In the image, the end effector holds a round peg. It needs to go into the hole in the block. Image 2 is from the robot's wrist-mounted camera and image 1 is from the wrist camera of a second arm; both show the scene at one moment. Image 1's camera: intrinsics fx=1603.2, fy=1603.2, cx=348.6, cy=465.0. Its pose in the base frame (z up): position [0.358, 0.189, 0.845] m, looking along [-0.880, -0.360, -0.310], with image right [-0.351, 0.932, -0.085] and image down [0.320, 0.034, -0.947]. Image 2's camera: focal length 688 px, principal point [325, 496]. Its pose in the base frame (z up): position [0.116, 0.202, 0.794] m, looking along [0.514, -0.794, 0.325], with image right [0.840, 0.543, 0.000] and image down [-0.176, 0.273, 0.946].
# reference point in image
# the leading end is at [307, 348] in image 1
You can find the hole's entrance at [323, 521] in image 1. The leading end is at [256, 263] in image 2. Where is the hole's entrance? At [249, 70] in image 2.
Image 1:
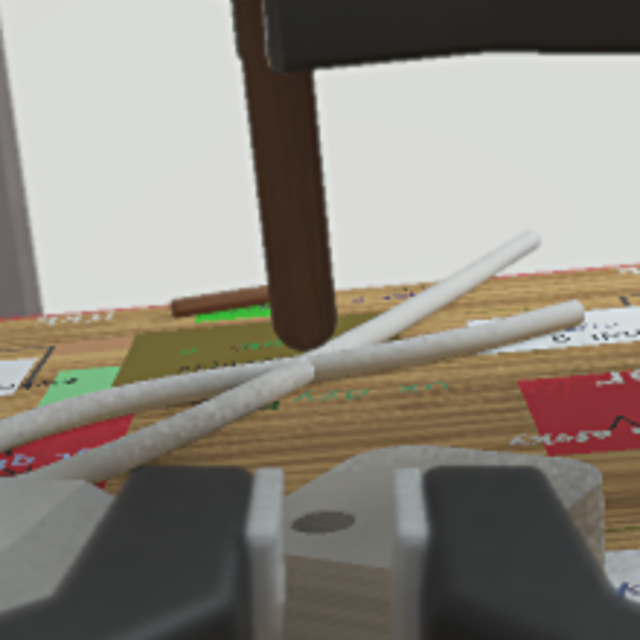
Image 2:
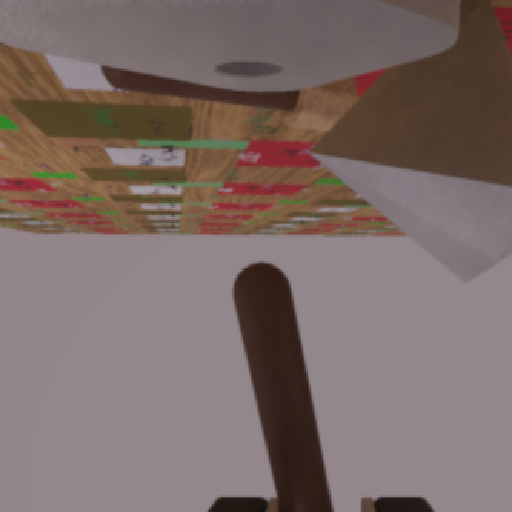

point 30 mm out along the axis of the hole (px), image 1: [303, 309]
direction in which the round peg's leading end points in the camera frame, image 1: [0.08, 0.87, 0.48]
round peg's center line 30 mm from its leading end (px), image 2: [295, 454]
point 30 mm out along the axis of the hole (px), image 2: [257, 300]
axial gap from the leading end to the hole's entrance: 24.7 mm
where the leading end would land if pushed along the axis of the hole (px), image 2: [250, 70]
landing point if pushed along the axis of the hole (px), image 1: [324, 521]
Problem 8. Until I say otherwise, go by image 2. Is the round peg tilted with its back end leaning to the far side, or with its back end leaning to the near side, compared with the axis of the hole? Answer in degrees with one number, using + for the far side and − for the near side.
1
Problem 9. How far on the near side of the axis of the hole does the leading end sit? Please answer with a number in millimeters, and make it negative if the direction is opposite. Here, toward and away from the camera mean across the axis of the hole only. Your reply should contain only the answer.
0.1
